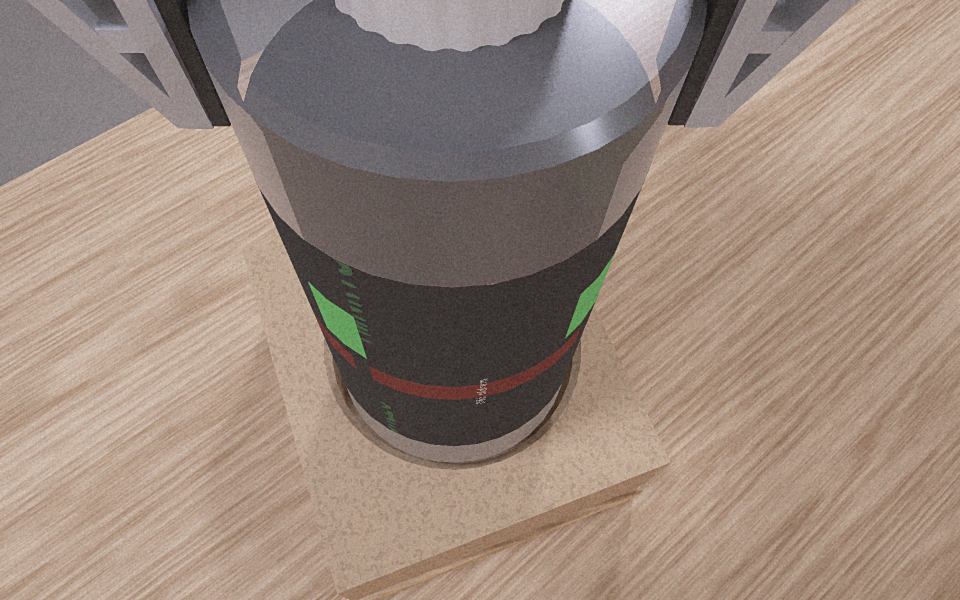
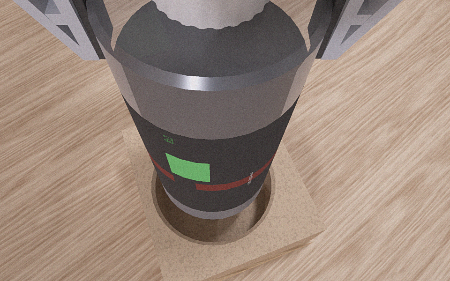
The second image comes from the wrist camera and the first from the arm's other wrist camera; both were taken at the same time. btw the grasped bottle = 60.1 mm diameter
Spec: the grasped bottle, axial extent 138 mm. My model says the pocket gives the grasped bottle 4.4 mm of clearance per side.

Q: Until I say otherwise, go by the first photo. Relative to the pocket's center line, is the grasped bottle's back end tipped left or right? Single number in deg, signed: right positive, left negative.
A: -2
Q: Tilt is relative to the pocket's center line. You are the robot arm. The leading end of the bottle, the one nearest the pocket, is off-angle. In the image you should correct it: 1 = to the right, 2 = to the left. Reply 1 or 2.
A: 2
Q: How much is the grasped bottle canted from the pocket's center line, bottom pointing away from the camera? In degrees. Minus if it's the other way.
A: 0
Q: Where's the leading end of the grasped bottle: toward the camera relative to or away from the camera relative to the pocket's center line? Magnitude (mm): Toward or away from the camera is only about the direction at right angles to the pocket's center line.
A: toward, 6 mm
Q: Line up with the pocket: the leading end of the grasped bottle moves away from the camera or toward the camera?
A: away
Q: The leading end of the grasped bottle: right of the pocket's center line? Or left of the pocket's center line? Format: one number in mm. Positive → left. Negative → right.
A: 0
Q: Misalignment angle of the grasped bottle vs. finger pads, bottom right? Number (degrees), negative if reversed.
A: 0
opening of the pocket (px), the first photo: x=453, y=340
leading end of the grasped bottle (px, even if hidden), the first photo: x=454, y=354
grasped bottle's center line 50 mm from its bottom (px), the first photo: x=453, y=267
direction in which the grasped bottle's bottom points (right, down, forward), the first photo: [-0.03, 0.43, 0.90]
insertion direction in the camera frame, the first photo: [-0.06, 0.43, 0.90]
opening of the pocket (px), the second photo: x=213, y=181
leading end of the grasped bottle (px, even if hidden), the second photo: x=213, y=168
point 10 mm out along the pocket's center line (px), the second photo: x=212, y=175
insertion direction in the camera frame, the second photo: [0.00, 0.43, 0.90]
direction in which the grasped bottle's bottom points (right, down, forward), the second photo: [-0.03, 0.43, 0.90]
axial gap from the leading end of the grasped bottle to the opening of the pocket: 5 mm
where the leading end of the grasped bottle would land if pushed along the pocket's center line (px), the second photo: x=213, y=171
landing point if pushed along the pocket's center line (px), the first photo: x=454, y=361
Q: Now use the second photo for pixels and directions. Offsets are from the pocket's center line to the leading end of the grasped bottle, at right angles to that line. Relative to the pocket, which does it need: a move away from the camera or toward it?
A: toward
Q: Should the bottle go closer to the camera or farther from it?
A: Closer
